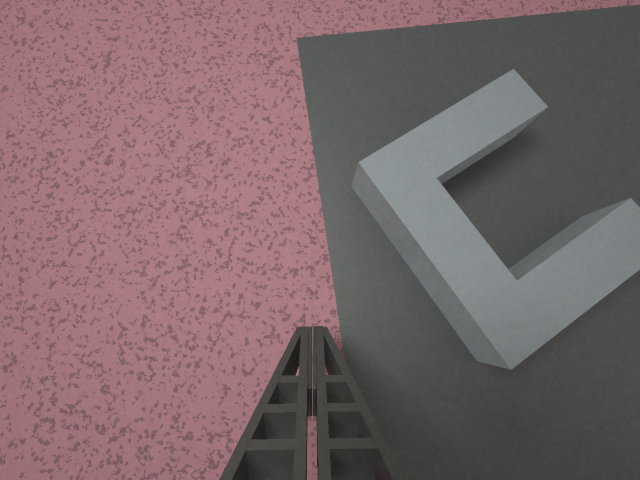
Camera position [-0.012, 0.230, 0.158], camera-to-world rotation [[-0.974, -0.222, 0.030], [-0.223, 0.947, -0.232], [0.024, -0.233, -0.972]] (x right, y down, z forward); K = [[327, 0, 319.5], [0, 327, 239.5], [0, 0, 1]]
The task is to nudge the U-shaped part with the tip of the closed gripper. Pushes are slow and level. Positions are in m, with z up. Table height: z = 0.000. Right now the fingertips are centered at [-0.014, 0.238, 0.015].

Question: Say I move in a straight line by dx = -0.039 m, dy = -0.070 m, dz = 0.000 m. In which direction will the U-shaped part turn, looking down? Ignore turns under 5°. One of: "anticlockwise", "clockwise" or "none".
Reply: clockwise

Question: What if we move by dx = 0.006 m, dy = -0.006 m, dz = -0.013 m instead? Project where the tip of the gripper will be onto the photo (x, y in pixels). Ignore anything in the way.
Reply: [303, 320]

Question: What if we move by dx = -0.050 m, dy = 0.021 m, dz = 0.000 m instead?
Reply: [421, 422]

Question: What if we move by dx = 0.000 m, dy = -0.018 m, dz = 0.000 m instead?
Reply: [321, 296]
